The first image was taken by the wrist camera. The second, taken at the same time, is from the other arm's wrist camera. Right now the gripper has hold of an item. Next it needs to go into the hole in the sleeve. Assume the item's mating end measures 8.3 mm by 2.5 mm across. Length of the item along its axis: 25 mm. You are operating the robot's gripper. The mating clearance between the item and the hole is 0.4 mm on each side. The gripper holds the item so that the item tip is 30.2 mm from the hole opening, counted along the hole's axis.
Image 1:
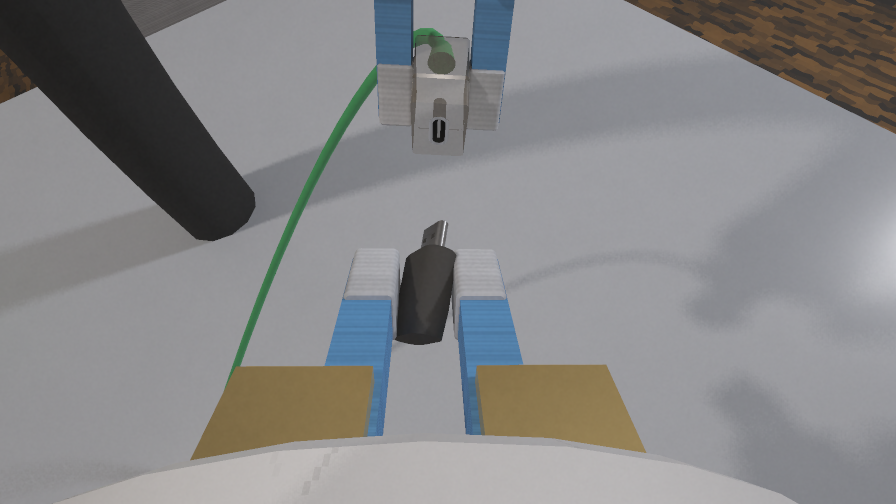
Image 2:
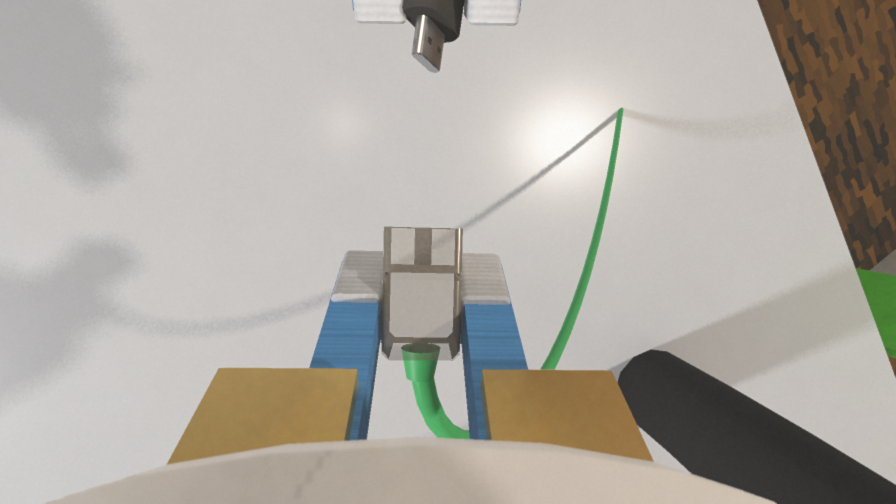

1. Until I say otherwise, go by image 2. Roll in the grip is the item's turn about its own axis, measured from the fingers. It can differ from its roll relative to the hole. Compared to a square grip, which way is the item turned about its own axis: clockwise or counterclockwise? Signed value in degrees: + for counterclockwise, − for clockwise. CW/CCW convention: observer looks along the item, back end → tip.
-29

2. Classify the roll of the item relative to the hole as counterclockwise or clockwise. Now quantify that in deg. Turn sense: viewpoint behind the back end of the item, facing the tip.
Clockwise, 30°

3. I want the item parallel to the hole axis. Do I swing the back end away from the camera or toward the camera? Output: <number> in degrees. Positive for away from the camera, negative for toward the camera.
-1

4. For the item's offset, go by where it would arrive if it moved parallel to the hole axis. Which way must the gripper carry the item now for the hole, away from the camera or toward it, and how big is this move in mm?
Away from the camera, 4.7 mm.

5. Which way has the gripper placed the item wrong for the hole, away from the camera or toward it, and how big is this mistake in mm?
Toward the camera, 4.7 mm.
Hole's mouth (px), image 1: (438, 131)
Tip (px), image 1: (436, 226)
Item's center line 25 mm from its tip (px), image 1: (416, 339)
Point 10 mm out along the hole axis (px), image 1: (437, 163)
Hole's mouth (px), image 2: (423, 228)
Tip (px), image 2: (426, 63)
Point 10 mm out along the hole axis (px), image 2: (424, 177)
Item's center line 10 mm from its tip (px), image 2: (433, 9)
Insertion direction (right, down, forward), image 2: [-0.03, 1.00, 0.04]
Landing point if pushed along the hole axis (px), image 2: (422, 227)
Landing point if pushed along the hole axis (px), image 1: (440, 118)
